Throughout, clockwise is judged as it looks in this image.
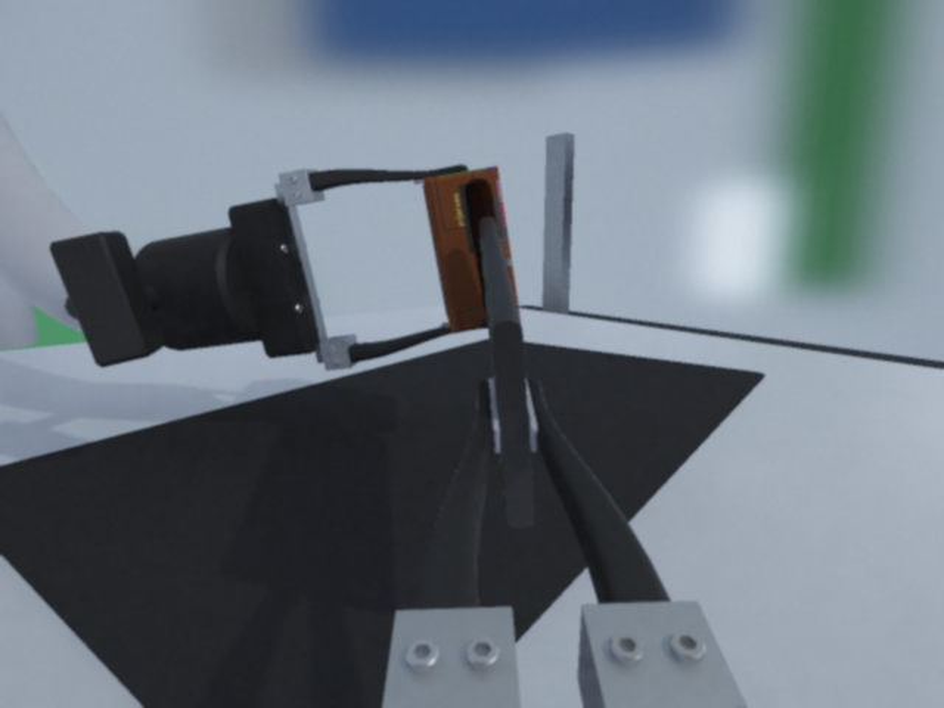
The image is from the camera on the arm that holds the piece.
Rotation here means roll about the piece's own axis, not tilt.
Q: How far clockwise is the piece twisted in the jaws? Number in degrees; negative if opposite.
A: -3
